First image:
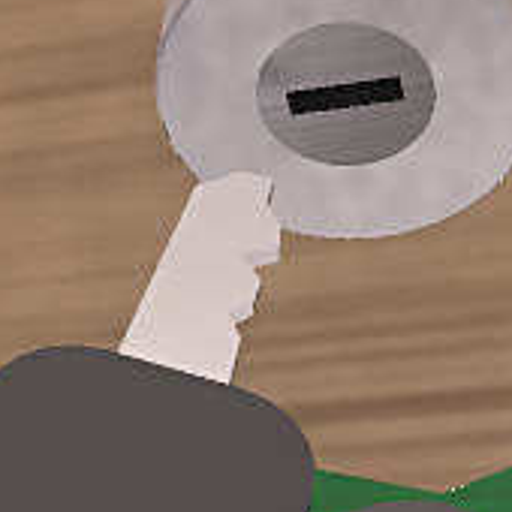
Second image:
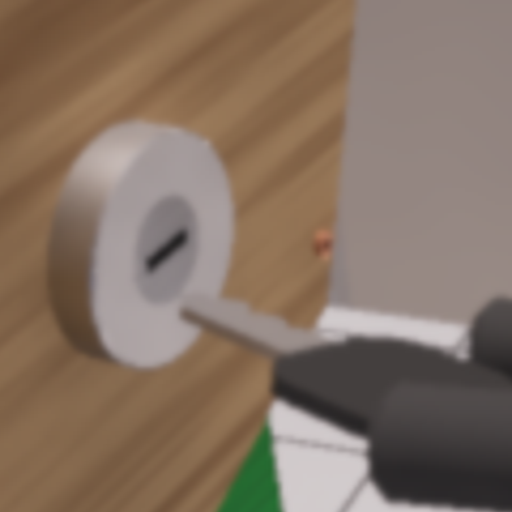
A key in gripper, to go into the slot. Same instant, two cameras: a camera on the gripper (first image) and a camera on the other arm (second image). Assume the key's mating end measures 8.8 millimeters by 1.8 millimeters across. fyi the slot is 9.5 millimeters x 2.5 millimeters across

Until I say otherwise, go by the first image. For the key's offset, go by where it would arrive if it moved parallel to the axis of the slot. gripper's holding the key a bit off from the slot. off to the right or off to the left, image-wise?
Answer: to the left
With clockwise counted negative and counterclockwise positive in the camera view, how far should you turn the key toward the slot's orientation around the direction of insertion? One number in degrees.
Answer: +17°
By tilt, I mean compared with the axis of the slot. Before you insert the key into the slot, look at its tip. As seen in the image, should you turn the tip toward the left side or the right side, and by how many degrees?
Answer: The left side, 13 degrees
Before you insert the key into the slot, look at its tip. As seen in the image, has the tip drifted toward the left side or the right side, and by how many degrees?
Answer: The right side, 13 degrees
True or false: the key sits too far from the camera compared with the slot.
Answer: True
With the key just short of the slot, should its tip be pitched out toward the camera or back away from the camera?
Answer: Back away from the camera
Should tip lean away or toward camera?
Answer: away
